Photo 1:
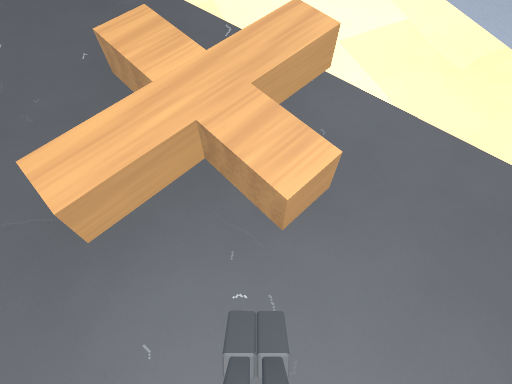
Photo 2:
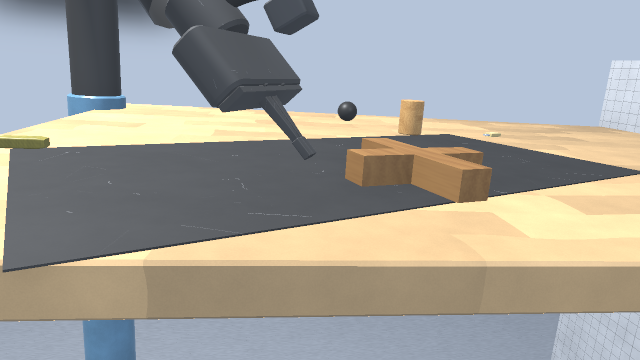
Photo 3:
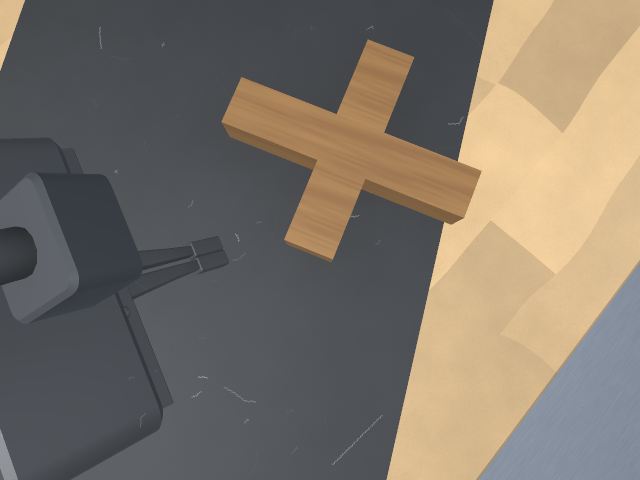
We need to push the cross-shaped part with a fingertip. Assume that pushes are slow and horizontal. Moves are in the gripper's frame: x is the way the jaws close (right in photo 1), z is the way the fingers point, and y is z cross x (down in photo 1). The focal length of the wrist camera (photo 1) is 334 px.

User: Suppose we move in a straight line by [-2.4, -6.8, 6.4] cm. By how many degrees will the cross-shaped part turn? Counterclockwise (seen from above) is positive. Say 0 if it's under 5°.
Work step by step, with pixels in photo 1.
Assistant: The push goes from [256, 321] to [199, 89].
In photo 1, it goes mostly up.
The center of mass is at [205, 104].
The push's line passes through the center of mass.
Pushing up, through the center of mass, slides it with almost no turn.
Answer: 0
